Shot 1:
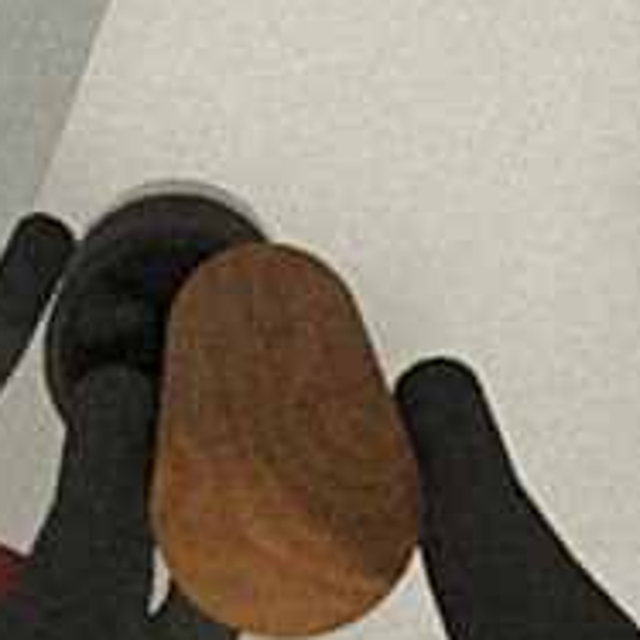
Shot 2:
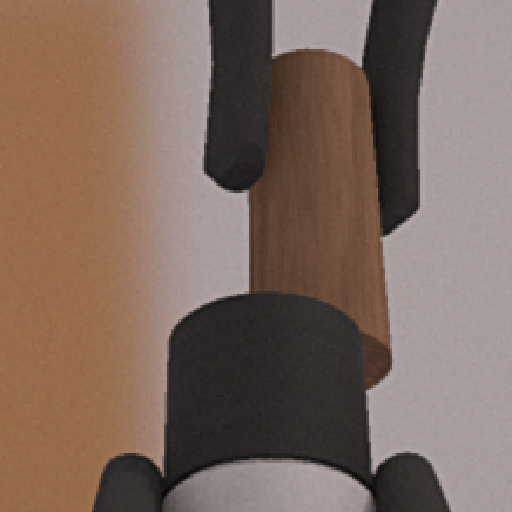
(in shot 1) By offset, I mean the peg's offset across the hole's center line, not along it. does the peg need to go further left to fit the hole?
yes
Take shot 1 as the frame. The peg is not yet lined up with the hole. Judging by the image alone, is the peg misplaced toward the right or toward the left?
Toward the right
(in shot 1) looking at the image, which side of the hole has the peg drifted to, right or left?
right
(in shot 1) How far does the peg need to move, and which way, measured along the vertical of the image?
1.5 mm toward the bottom
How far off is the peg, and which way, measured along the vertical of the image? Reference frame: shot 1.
1.5 mm toward the top
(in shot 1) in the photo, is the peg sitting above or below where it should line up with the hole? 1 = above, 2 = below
1
